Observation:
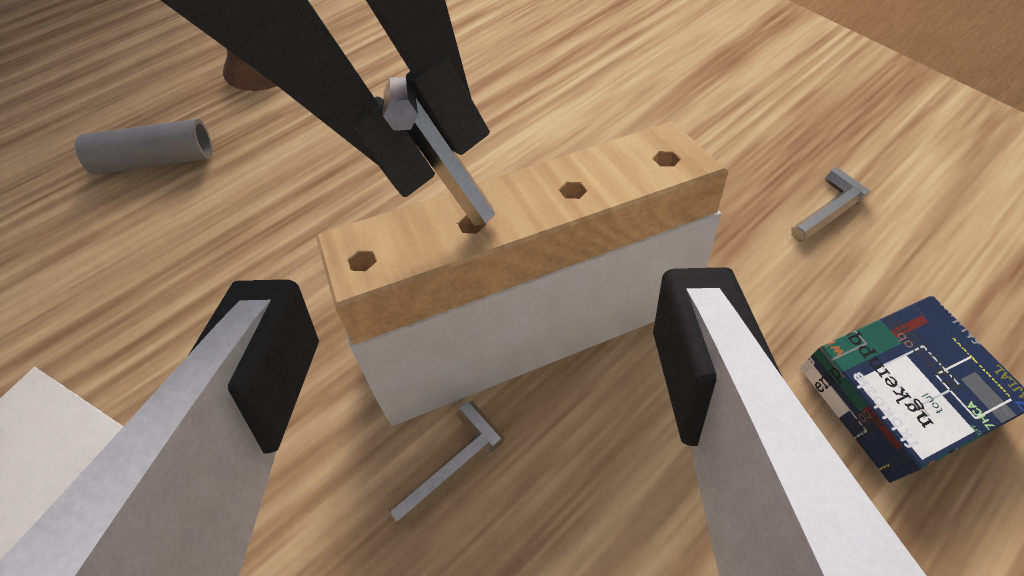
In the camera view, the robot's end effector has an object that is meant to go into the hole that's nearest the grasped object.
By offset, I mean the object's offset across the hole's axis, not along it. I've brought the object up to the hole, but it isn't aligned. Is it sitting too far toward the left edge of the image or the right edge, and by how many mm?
The right edge, 3.9 mm

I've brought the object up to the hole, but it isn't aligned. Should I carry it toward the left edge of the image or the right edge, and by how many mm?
The left edge, 3.9 mm

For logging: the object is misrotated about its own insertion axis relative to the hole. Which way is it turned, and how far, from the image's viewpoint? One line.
clockwise 9 degrees

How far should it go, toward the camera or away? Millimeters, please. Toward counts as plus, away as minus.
-1.7 mm

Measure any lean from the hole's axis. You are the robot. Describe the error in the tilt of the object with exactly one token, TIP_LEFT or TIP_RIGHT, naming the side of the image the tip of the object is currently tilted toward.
TIP_RIGHT

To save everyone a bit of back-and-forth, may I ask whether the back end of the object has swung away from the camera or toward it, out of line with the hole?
Away

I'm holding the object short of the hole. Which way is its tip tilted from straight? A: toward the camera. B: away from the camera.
A

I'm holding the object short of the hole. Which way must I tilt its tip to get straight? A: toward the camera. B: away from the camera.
B
